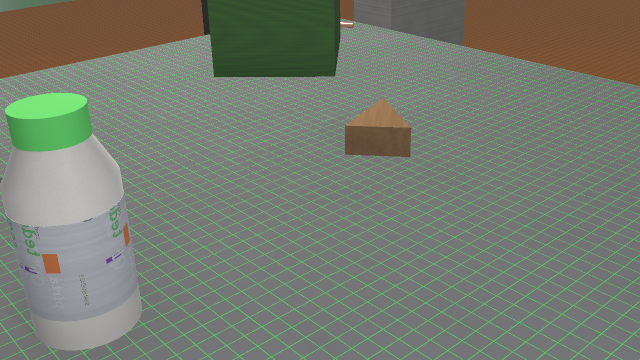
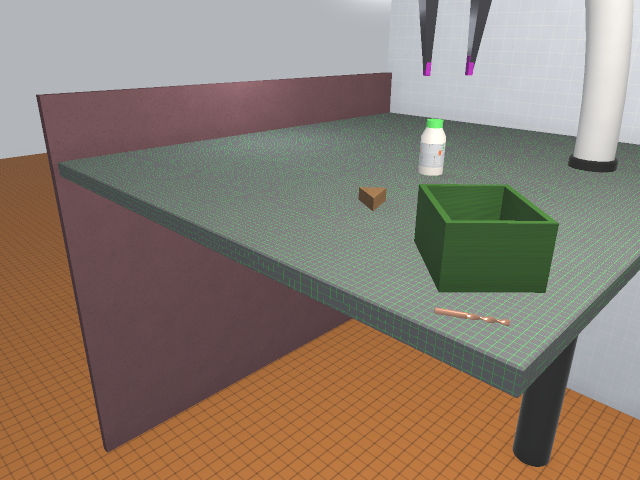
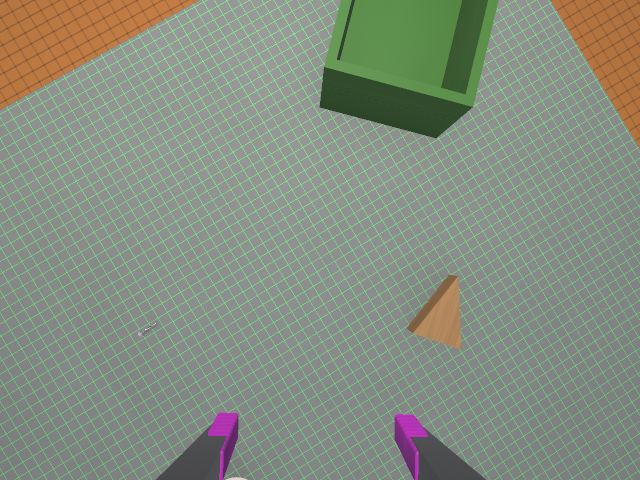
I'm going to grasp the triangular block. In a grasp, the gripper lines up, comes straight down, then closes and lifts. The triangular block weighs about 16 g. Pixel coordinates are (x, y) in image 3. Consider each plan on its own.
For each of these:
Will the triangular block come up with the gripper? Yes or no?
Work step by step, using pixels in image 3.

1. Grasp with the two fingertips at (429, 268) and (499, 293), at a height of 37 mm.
Way in: clear.
Between the pads: nothing. They close 16 mm short of it.
Answer: No

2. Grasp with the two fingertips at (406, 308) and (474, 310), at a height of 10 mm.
Way in: clear.
The fingers overlap it by 10 mm from their tips.
Width at the pads: 28 mm
Once gripped, the pads press on it about 20° from head-on.
Weight: about 16 g
Center of mass: (439, 317), 7 mm horizontally from the middle of where it's gripped
The pads can hold that.
Answer: Yes

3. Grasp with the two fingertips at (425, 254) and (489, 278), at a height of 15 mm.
Way in: clear.
Between the pads: nothing. They close 5 mm to the side of it.
Answer: No
